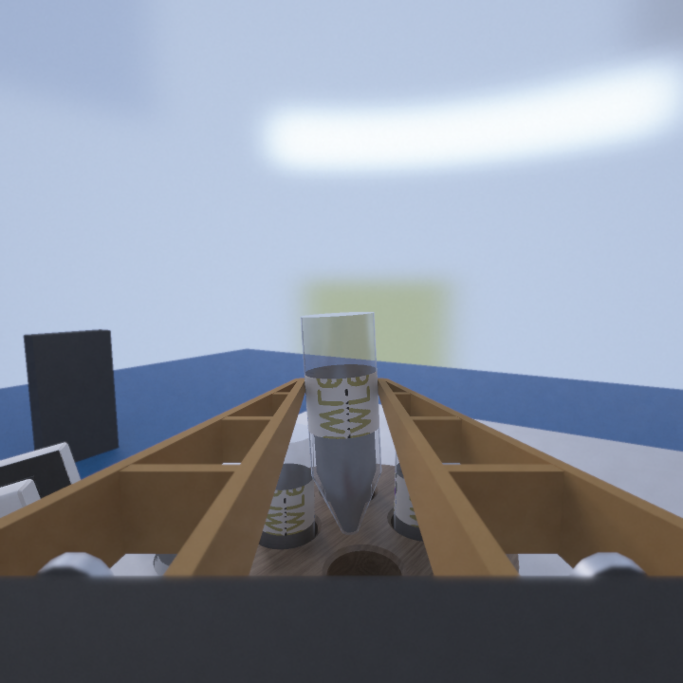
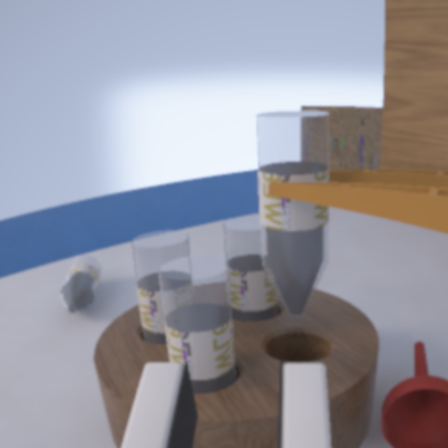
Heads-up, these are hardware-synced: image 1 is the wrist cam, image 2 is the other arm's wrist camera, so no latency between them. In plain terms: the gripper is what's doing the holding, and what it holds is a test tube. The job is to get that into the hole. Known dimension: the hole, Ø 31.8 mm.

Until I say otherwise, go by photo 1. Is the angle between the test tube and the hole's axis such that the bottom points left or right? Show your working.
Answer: Bottom at [350, 529]
50 mm back along its center line: [343, 411]
If it were straight, that would be at [350, 411]
The difference has a component of 7.3 px left
At about 2.54 px/mm, that's 7.3 / 2.54 = 2.9 mm
Its tail end leans asin(2.9 / 50) = 3° that way, so its bottom points right
Answer: right
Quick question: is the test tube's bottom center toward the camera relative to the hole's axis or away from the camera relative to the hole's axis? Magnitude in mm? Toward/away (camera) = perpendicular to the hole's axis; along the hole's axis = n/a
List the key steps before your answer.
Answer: Photo 1: bottom at [350, 529], hole at [364, 571]
Photo 2: bottom at [296, 313], hole at [298, 344]
Let g be the gap along the axis, d the offset away from photo 1's camera, and s the offset to the right in photo 1
s ≈ -6.1 mm
In photo 1 it looks 14.4 mm out along the axis: 0.79 g + 0.61 d + 0.01 s = 14.4
In photo 2 it looks -1.0 mm across the axis (right is positive): -0.93 d + 0.36 s = -1.0
Solving: g = 19.3 mm, d = -1.3 mm
Answer: toward, 1.3 mm
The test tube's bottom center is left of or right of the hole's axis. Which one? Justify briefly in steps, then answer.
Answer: Bottom at [350, 529], hole at [364, 571]
Gap along the axis ≈ 19.2 mm
Pushed straight in, it lands at [349, 573]
Its miss has a component of 14.5 px left
Scale that way ≈ 2.4 px/mm
Offset = 14.5 / 2.4 = 6.0 mm
Answer: left
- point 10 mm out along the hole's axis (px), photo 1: [364, 549]
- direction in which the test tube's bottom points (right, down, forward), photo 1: [0.06, 0.99, 0.11]
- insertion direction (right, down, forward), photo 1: [0.00, 0.99, 0.12]
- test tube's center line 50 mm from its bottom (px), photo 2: [294, 206]
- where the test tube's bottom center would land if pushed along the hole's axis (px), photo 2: [296, 350]
